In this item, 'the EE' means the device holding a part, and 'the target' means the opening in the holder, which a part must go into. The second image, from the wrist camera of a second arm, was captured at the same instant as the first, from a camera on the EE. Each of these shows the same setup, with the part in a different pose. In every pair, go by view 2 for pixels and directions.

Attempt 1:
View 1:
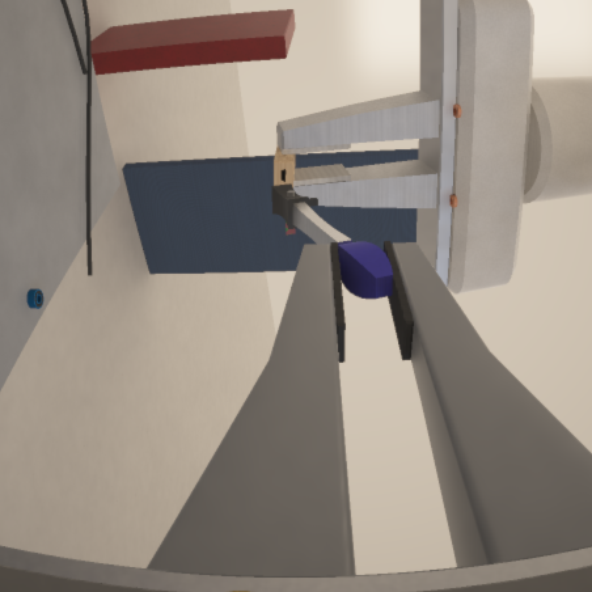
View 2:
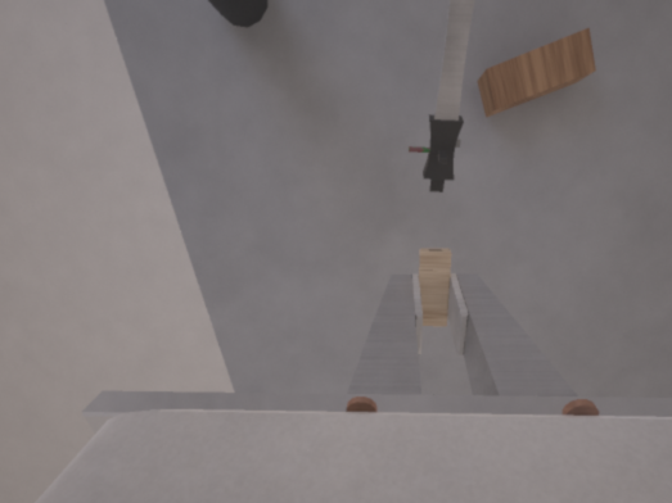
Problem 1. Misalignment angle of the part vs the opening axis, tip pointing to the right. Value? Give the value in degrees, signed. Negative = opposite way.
-5

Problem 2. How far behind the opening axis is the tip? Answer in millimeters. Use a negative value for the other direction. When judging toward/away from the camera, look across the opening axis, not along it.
1.0

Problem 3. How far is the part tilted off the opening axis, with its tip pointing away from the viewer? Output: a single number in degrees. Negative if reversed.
21

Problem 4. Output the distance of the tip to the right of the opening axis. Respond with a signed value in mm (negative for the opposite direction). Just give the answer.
-0.5

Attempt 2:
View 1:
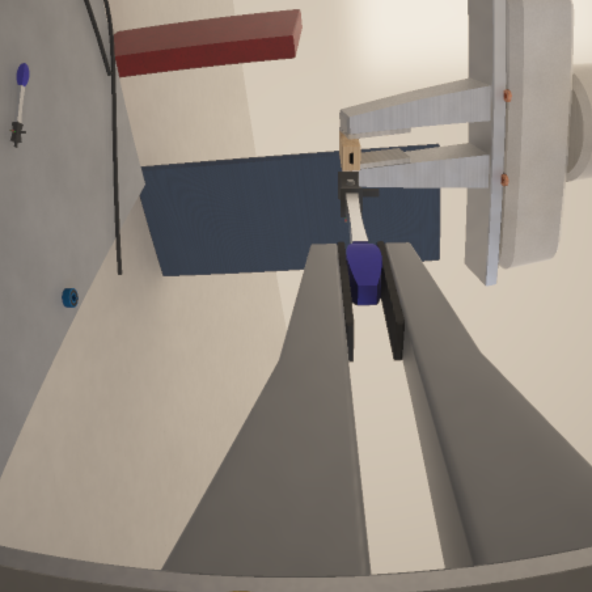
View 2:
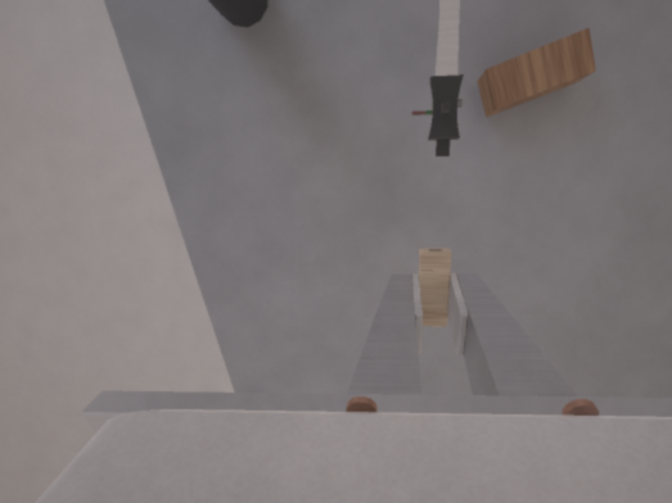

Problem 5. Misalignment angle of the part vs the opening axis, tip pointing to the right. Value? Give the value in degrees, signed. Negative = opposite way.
0

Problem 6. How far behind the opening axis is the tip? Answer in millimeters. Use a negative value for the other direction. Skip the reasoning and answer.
2.9

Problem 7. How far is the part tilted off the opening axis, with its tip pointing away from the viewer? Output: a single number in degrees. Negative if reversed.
0

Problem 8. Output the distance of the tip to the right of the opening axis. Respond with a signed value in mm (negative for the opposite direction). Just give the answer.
0.9

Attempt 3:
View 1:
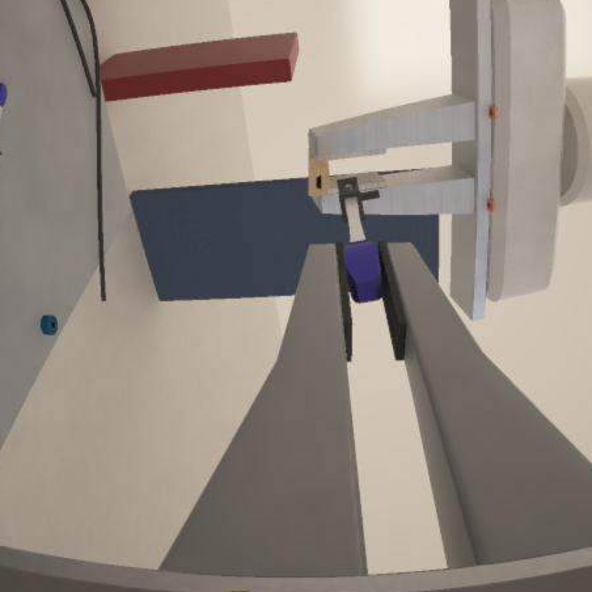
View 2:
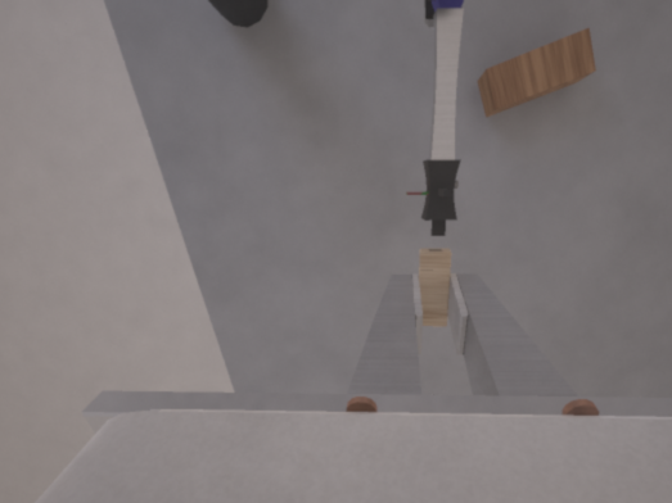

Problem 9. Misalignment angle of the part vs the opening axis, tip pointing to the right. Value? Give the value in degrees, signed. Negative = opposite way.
0

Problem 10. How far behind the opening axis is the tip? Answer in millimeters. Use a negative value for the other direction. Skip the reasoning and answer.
-9.0

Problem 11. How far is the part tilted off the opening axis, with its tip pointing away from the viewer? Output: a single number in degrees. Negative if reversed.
0

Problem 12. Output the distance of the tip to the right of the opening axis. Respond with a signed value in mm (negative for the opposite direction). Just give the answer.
0.6

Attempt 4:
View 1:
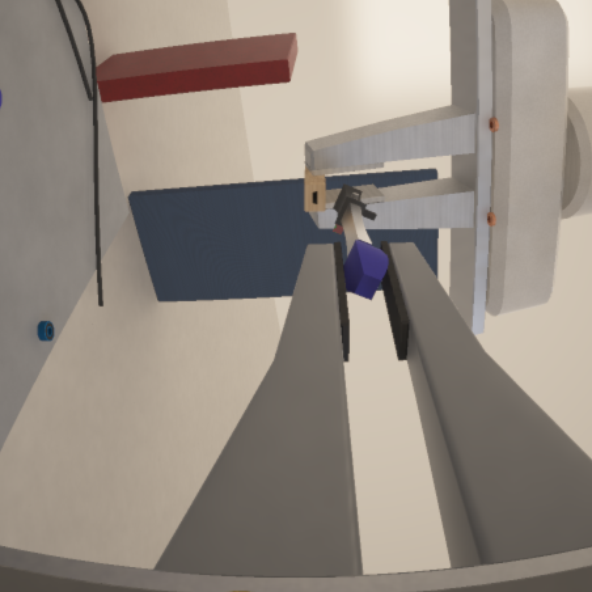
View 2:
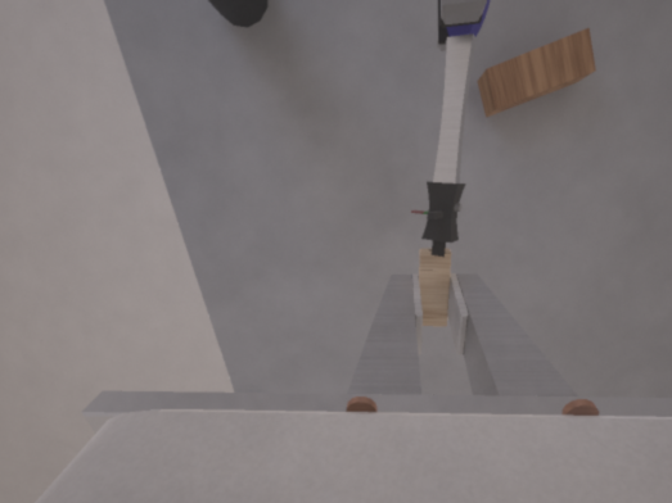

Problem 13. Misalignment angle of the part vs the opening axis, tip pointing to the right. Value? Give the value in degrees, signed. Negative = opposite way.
-3

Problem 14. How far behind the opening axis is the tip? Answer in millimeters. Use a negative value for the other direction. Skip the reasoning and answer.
-9.8

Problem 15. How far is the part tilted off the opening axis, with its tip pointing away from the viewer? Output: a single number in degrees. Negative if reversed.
0

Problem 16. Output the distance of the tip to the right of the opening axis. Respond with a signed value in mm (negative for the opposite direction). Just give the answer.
1.0
